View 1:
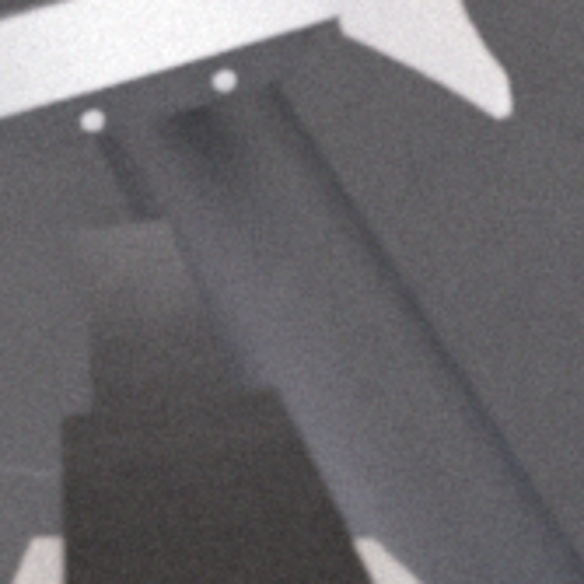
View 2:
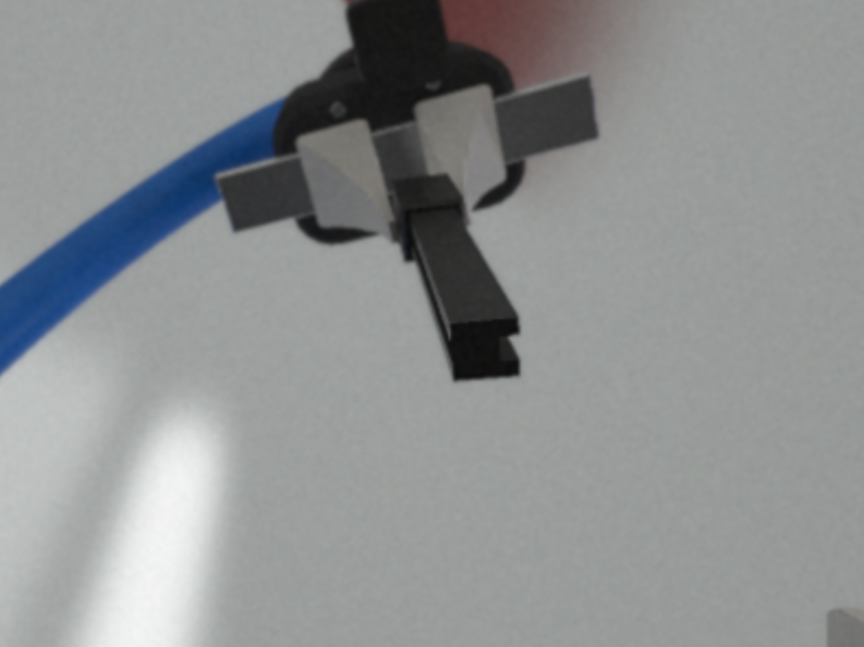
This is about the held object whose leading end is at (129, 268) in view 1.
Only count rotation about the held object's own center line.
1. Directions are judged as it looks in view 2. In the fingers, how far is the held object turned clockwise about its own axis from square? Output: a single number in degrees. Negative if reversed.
8
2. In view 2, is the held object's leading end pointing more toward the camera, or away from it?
Toward
